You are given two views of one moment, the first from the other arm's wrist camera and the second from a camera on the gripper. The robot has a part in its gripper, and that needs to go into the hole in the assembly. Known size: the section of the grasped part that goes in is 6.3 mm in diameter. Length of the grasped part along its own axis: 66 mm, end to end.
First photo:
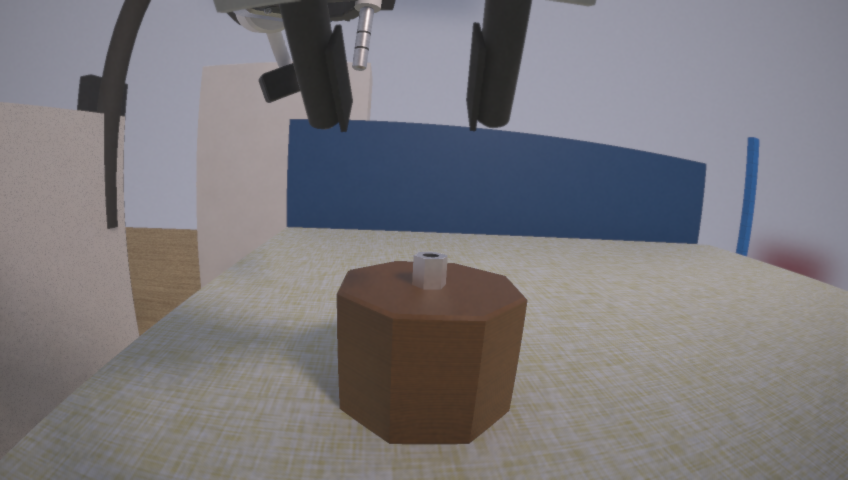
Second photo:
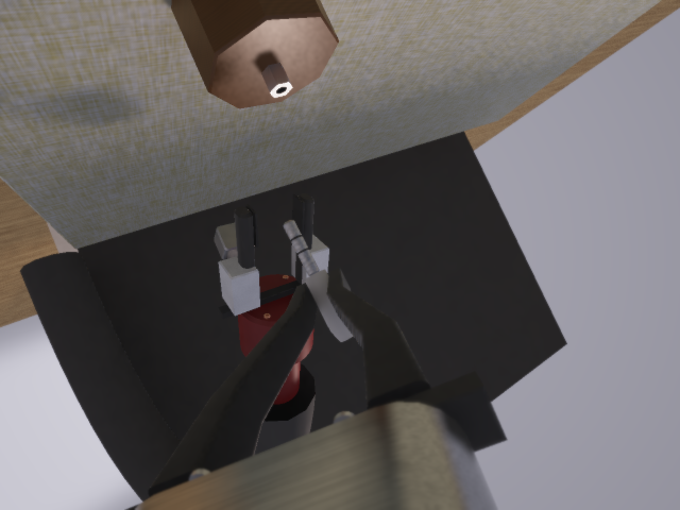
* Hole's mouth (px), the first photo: [430, 255]
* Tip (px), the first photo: [359, 69]
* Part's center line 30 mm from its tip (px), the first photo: [367, 8]
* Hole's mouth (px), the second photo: [281, 90]
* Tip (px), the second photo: [287, 221]
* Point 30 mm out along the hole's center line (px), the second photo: [302, 135]
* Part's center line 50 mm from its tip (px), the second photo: [333, 310]
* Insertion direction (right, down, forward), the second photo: [-0.41, -0.91, 0.06]
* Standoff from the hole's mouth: 78 mm
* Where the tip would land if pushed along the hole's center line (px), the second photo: [227, 86]
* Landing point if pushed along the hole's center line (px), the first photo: [350, 246]
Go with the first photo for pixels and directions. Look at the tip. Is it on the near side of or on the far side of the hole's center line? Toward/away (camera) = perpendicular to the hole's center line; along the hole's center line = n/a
Far side
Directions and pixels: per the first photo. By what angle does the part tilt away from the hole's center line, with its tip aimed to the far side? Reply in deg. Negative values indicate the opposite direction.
-2
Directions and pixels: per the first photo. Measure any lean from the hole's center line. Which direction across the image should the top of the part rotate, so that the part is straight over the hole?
Left
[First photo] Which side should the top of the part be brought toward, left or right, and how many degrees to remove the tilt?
Left, 2°
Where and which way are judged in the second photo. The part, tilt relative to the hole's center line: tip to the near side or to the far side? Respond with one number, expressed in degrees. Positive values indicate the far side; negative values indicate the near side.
+1
